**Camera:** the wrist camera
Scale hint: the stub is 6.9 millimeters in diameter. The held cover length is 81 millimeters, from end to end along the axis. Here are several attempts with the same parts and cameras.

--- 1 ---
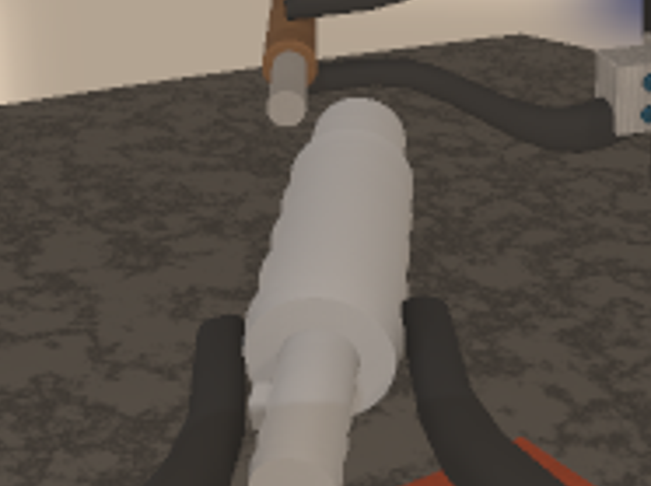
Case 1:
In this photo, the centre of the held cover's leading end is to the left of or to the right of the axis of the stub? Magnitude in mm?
right, 13 mm
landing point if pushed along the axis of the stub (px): (356, 111)

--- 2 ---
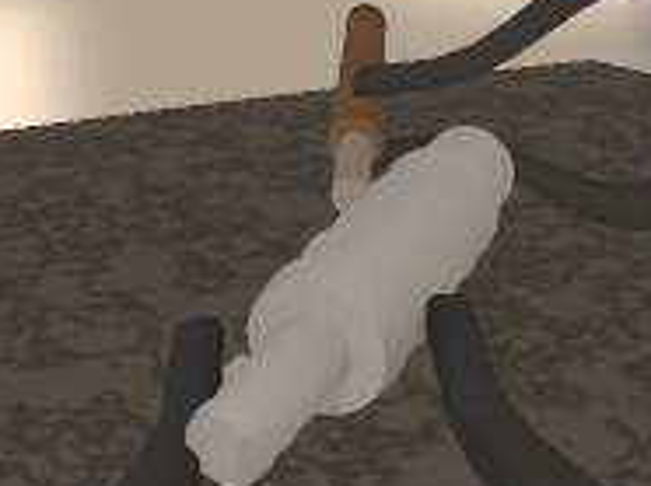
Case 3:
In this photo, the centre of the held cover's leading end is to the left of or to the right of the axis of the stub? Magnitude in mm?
right, 21 mm
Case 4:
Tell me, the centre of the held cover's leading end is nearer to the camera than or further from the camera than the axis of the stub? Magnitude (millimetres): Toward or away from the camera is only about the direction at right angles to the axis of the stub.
nearer, 9 mm
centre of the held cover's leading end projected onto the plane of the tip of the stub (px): (465, 146)

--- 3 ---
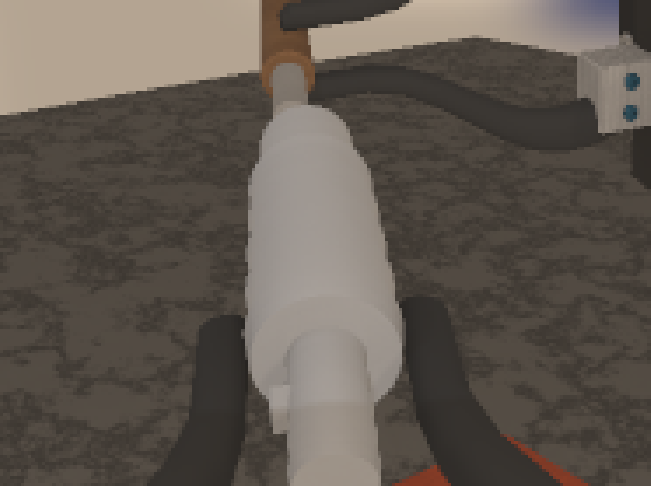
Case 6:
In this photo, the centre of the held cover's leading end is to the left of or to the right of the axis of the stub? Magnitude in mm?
right, 2 mm
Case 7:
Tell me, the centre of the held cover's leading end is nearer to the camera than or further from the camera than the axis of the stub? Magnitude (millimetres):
nearer, 1 mm
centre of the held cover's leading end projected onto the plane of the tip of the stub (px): (302, 110)

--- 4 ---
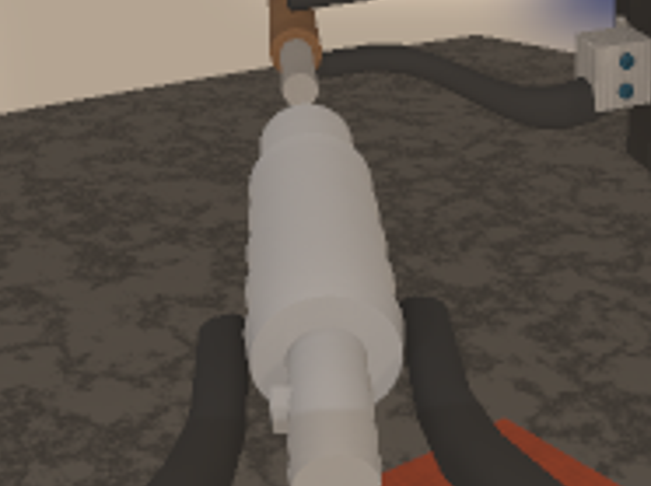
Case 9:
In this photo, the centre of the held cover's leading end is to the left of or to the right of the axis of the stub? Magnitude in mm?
0 mm
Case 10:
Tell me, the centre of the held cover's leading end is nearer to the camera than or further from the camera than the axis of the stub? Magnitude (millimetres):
0 mm
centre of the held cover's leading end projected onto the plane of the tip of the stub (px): (300, 90)
